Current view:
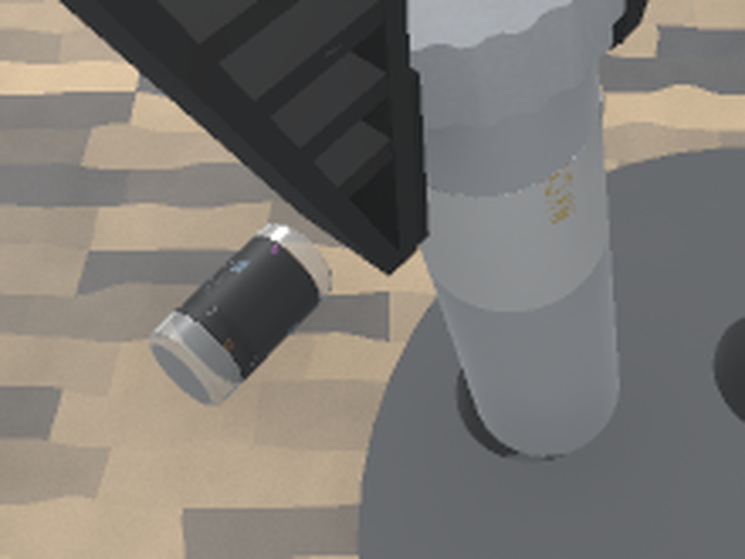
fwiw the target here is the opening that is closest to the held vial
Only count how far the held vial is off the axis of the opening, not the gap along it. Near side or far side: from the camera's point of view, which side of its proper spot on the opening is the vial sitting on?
Near side
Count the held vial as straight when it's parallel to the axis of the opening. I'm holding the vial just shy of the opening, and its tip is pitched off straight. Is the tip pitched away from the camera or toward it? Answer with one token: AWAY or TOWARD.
AWAY
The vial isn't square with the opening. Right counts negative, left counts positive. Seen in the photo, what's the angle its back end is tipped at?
5.7°
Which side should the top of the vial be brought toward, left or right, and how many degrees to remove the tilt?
Right, 5.7°
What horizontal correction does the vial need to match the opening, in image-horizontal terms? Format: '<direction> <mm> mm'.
left 3.1 mm
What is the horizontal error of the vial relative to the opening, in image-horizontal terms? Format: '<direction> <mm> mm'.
right 3.1 mm
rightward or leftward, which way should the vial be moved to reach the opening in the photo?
leftward
